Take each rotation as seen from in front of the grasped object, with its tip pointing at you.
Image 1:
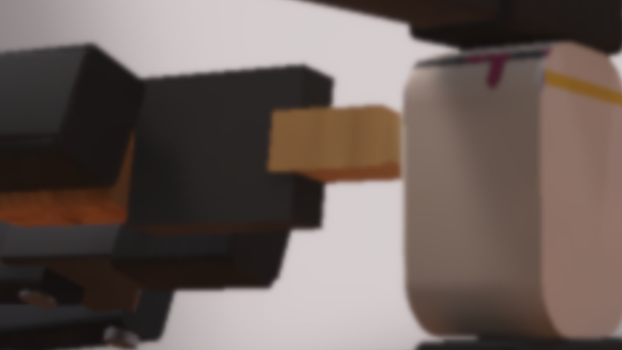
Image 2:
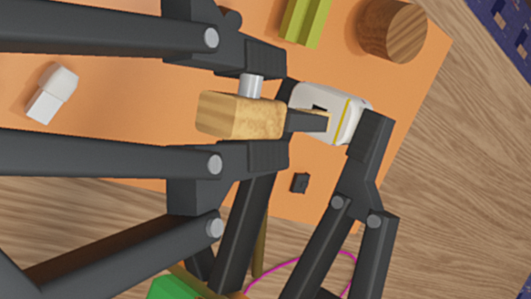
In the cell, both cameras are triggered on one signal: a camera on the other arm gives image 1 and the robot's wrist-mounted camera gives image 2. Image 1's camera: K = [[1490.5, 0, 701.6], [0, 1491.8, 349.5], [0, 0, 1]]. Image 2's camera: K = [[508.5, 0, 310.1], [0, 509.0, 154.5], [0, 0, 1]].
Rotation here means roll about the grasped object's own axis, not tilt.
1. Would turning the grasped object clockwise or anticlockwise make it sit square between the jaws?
clockwise
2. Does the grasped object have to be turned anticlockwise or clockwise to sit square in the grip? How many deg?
clockwise, 14 deg
